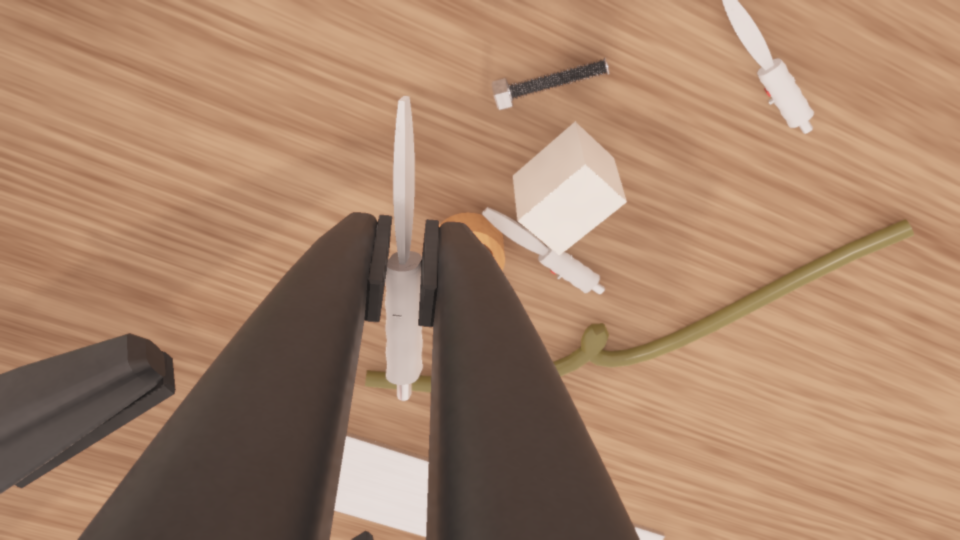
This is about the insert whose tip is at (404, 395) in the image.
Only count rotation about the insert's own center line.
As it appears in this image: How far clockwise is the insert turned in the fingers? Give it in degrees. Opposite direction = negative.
14
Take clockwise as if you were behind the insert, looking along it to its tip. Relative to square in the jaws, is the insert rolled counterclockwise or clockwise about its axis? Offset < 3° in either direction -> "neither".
clockwise
